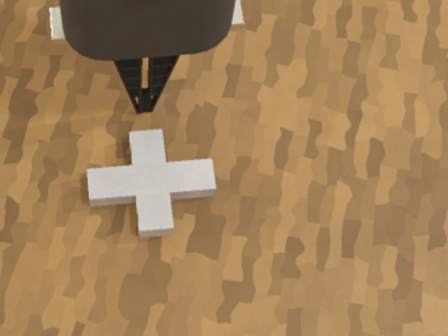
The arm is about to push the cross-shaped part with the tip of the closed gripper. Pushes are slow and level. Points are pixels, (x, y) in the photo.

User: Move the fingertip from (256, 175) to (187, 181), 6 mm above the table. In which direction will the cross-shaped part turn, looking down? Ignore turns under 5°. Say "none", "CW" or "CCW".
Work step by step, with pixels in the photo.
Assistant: In the photo, it goes mostly left.
The center of mass is at (150, 182).
The push's line passes through the center of mass.
Pushing left, through the center of mass, slides it with almost no turn.
Answer: none
